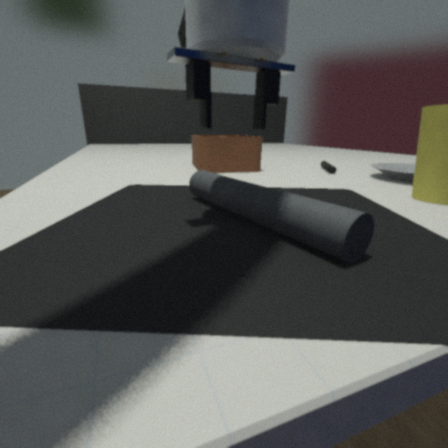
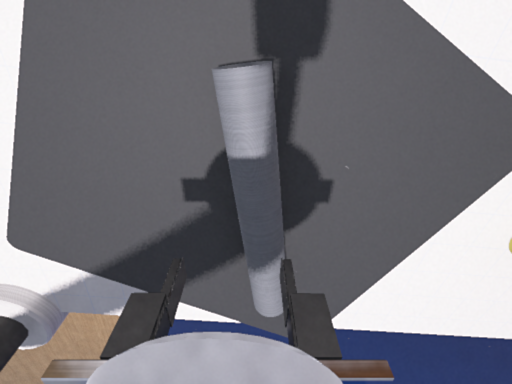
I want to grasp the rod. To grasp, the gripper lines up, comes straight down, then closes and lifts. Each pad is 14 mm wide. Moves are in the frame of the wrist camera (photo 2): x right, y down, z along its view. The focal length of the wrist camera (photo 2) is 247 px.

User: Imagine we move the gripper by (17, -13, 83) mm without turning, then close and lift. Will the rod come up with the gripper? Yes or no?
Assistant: Yes
